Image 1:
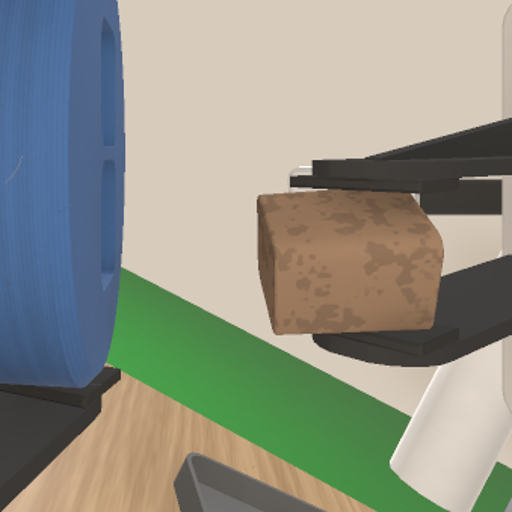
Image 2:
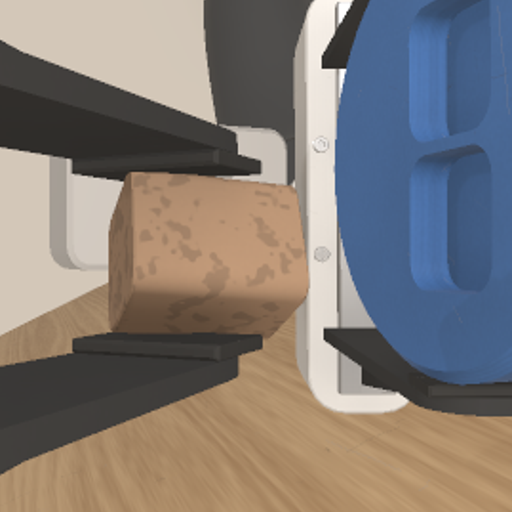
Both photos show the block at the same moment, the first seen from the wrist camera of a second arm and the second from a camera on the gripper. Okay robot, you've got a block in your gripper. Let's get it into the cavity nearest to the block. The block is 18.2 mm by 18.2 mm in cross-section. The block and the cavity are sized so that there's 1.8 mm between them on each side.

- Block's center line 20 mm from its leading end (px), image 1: [392, 255]

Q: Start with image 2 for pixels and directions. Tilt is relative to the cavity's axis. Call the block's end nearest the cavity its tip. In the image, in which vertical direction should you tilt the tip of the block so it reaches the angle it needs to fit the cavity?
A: Up

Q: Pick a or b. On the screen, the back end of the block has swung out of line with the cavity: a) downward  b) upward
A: b

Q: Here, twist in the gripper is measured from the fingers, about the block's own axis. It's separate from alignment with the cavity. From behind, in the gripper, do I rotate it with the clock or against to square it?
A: with

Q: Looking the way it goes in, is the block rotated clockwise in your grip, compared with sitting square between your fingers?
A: No
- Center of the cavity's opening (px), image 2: [447, 221]
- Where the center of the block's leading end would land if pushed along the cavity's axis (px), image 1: [107, 258]
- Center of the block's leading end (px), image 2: [280, 263]
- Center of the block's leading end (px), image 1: [265, 262]

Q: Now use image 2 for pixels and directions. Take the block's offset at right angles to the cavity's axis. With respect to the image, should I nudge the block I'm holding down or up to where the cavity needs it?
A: up
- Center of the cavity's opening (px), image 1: [109, 221]

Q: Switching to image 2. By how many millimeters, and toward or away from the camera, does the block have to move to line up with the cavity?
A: 2.5 mm toward the camera.

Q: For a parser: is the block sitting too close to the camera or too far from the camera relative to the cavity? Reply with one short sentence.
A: It is too far from the camera.
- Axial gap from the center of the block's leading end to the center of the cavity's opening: 26.5 mm
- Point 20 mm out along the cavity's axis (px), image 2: [328, 220]
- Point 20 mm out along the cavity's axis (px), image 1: [224, 222]

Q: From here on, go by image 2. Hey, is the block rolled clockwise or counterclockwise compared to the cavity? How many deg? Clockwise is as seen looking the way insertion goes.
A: Counterclockwise, 28 degrees

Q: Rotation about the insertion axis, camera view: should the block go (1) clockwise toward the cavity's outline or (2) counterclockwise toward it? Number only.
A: 1

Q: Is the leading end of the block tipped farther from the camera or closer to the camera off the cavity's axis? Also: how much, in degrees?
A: 0 degrees

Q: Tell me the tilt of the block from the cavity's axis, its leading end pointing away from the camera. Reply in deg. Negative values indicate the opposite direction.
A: 0
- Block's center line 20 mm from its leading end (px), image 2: [145, 253]
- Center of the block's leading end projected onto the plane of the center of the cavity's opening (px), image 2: [438, 262]
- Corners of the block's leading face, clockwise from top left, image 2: [296, 177], [312, 294], [265, 345], [253, 239]
